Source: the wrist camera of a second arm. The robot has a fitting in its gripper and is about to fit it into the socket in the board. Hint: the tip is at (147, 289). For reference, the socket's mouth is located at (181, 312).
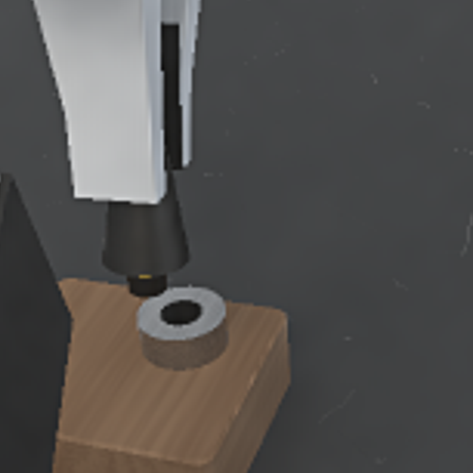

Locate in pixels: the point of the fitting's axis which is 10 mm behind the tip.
(145, 246)
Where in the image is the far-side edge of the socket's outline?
(179, 300)
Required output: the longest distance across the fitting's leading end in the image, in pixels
37 px
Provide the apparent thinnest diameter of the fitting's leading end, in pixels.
16 px
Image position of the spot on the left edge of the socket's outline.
(160, 315)
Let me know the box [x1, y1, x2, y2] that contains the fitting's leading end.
[129, 281, 166, 298]
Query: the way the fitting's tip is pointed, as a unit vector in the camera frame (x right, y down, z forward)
[-0.04, 0.91, 0.41]
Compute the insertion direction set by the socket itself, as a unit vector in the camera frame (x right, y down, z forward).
[0.02, 0.84, 0.54]
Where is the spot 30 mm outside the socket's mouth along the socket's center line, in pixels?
(166, 196)
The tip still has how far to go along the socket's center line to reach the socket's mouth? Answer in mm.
11.2 mm
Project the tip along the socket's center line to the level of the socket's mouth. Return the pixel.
(153, 331)
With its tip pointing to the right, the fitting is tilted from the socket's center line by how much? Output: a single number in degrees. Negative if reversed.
-5
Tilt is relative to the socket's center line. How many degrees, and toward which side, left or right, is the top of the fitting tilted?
5 degrees, right
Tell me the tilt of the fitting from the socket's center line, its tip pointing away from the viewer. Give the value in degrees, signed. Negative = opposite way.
-8
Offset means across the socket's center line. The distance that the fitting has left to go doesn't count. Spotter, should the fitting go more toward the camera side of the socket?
No
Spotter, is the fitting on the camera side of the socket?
Yes
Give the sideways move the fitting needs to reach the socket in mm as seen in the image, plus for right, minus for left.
+6.5 mm
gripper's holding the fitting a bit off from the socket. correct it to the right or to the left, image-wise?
to the right
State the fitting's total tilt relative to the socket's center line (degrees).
10 degrees
